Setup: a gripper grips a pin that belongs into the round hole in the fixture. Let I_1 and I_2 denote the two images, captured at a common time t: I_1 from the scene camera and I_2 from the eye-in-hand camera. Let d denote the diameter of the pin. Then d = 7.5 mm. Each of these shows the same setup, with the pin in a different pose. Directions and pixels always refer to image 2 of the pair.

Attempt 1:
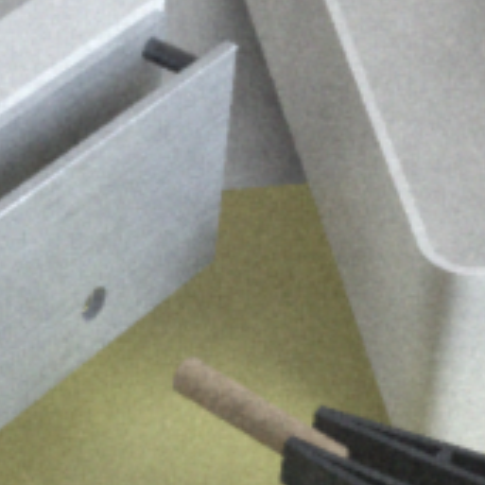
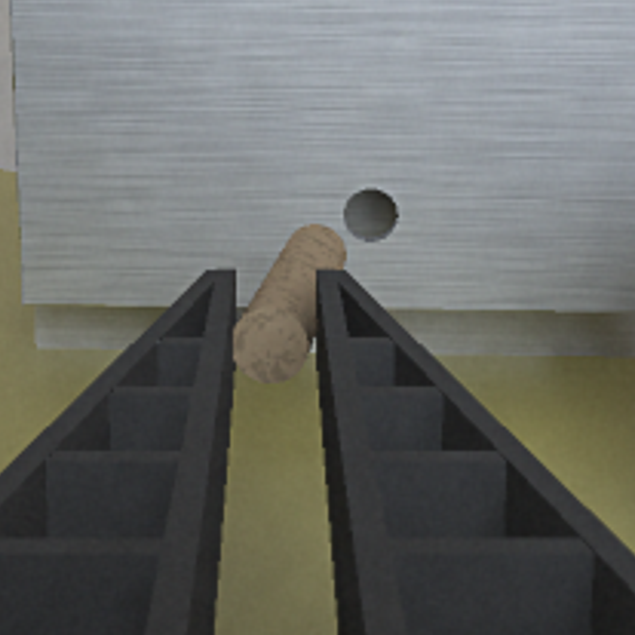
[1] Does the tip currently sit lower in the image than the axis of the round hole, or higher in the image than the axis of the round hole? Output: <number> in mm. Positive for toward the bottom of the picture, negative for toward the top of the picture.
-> -1
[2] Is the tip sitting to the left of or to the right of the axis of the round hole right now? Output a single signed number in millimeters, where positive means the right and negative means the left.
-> -7
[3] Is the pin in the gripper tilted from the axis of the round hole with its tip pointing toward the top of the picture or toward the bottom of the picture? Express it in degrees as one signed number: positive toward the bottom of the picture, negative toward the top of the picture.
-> 0

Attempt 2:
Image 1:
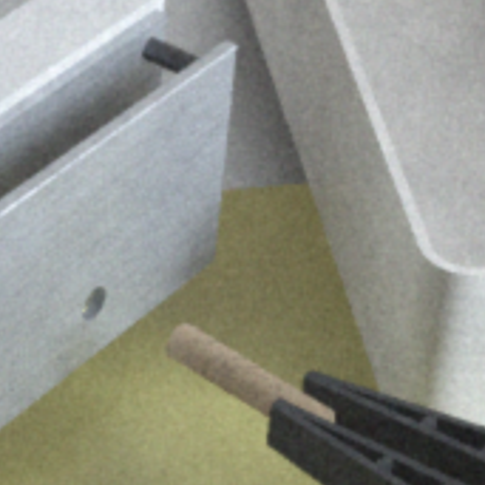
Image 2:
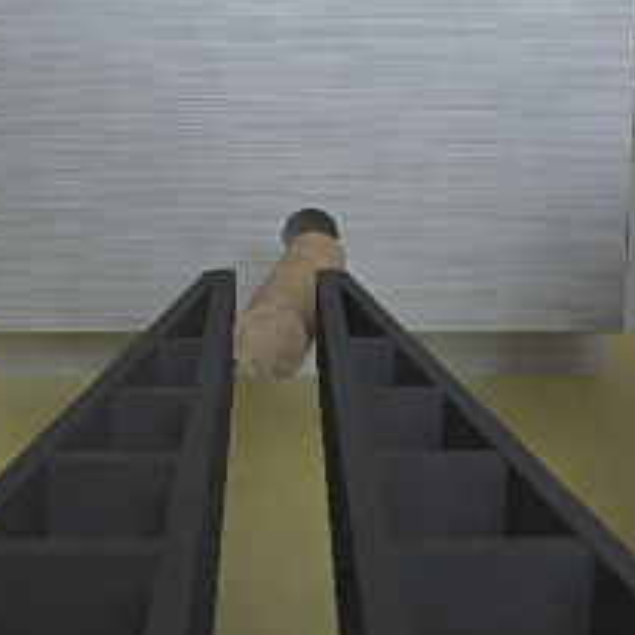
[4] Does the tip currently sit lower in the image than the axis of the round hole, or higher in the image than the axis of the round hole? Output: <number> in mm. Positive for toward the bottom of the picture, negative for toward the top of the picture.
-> -2
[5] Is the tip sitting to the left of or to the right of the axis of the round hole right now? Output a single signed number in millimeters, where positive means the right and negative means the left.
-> 0
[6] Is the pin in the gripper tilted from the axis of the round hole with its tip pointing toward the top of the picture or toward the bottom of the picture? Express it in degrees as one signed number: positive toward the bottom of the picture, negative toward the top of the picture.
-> 2

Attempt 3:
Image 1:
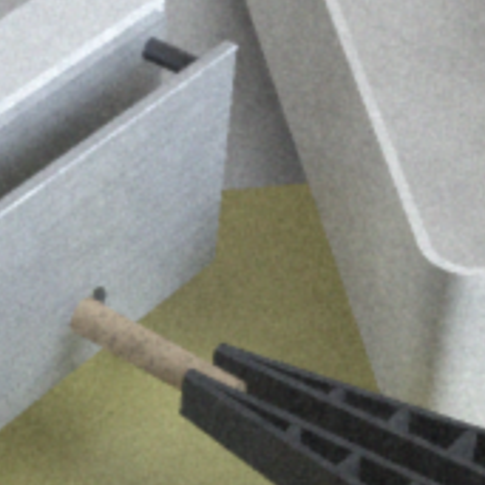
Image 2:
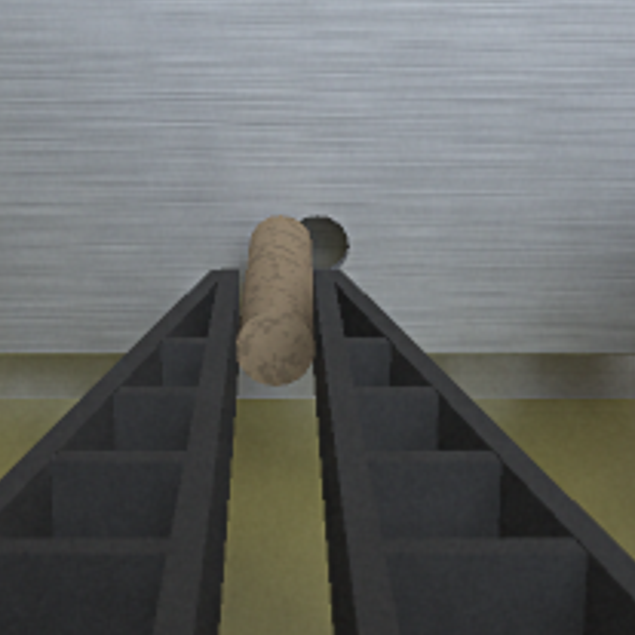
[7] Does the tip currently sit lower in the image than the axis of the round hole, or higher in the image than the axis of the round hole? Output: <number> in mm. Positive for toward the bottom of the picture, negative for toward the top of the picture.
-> 0
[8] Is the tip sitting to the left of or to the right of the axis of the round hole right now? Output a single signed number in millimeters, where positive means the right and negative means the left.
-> -5
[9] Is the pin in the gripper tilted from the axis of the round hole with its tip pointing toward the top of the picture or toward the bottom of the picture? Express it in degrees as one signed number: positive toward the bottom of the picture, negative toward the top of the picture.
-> -2
